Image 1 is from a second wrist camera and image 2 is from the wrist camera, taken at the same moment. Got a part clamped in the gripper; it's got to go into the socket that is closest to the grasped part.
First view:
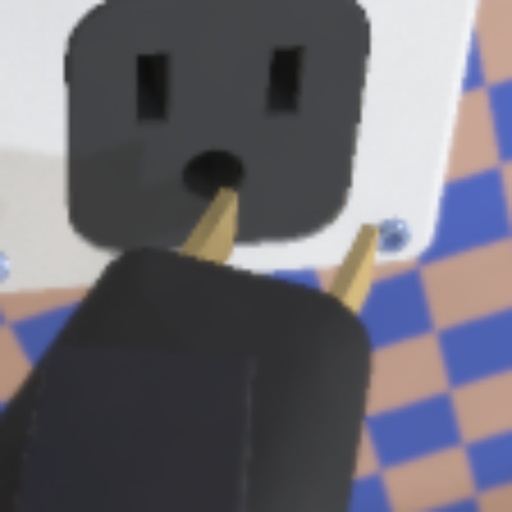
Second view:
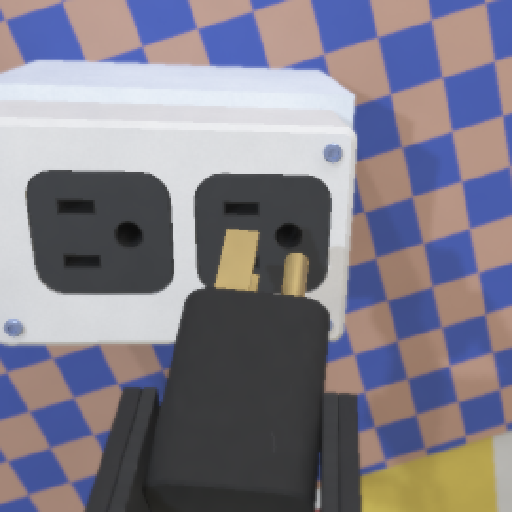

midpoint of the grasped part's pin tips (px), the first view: (291, 284)
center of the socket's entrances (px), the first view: (216, 129)
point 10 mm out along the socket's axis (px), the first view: (235, 196)
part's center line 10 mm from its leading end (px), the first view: (258, 345)
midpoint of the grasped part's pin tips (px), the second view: (268, 256)
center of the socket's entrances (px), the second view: (263, 236)
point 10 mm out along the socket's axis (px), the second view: (265, 249)
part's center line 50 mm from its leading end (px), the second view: (235, 480)
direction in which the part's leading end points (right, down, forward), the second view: [0.07, -0.83, 0.56]
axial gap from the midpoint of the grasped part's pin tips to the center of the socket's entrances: 23 mm
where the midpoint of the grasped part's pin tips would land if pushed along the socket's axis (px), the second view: (263, 225)
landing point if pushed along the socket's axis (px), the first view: (243, 126)

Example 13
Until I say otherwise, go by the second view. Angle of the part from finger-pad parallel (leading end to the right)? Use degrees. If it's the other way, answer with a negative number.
+3

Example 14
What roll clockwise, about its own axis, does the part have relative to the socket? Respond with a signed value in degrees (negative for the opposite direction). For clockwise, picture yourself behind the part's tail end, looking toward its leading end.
+1

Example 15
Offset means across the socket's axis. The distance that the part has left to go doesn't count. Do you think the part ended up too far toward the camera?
Yes

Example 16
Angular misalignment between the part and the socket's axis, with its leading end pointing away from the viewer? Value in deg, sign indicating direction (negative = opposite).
-28

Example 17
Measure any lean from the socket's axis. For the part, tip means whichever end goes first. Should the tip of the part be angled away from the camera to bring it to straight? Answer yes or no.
yes

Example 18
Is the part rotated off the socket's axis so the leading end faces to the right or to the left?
right

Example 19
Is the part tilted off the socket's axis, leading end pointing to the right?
yes

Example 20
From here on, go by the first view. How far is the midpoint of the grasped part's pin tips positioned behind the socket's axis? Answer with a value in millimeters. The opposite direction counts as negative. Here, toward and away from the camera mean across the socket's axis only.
+1
